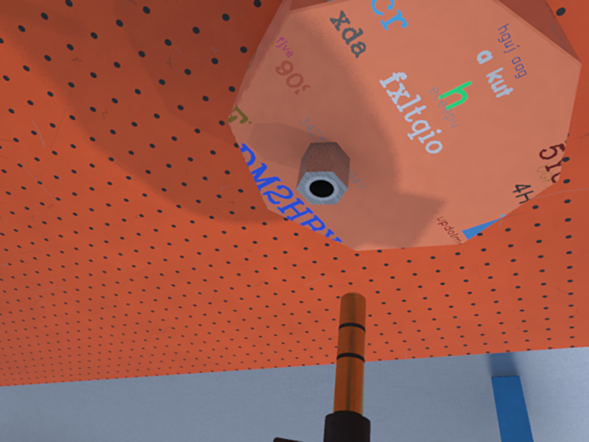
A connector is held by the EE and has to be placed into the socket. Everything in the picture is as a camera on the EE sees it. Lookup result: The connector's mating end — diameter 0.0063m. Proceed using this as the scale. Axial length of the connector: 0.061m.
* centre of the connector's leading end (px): (353, 296)
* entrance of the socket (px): (321, 188)
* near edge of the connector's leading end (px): (354, 292)
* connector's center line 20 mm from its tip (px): (349, 373)
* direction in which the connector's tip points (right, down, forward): [0.13, -0.75, 0.65]
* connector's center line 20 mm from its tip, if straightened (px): (349, 373)
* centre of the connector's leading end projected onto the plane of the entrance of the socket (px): (357, 220)
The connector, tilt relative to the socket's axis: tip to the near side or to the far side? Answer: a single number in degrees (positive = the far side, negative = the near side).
0
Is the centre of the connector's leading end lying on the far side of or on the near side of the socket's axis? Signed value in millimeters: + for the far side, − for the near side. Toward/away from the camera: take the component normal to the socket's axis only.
11.6
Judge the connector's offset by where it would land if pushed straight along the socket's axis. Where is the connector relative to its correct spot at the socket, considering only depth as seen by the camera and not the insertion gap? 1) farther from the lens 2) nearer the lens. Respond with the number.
1
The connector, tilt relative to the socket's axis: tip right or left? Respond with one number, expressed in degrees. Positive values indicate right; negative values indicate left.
0
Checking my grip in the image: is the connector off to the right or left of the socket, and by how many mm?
Right, 10.7 mm
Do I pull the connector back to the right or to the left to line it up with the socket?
left
